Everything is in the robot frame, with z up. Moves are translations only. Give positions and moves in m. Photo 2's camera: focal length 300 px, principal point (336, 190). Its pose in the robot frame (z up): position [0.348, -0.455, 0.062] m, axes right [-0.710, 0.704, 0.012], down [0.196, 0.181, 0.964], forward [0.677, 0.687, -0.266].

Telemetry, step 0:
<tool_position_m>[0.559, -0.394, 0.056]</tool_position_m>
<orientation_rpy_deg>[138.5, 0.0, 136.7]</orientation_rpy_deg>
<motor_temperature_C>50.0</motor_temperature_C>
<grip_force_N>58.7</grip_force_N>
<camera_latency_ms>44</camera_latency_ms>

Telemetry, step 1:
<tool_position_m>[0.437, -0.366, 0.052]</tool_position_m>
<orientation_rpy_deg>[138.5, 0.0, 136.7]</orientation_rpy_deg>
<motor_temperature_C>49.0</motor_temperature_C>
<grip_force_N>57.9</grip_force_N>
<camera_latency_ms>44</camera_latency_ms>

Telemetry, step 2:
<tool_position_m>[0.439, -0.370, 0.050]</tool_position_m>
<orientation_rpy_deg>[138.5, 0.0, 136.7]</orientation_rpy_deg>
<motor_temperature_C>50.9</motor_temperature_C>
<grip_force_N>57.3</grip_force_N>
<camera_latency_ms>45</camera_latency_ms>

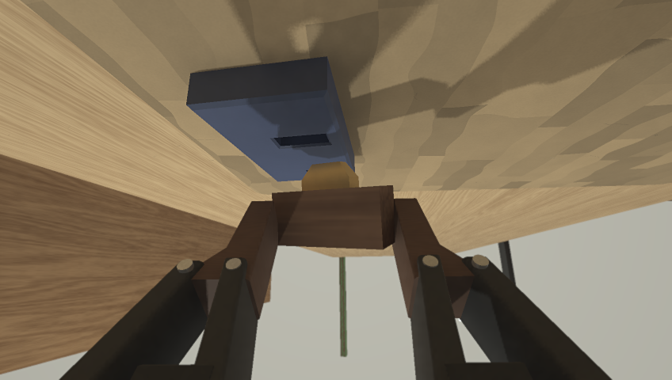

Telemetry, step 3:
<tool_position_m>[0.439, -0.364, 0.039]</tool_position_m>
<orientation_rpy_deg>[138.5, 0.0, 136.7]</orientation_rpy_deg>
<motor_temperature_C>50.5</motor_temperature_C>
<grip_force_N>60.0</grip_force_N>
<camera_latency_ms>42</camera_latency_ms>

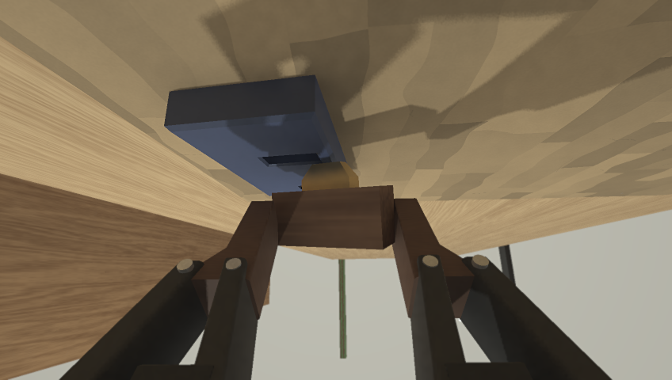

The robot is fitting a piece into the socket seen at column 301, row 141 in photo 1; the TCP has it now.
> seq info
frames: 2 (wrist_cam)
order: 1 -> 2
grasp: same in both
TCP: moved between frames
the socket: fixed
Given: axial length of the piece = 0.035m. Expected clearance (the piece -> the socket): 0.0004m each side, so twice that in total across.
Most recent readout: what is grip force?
60.0 N
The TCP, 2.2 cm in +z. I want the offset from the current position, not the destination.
[0.000, 0.000, 0.022]
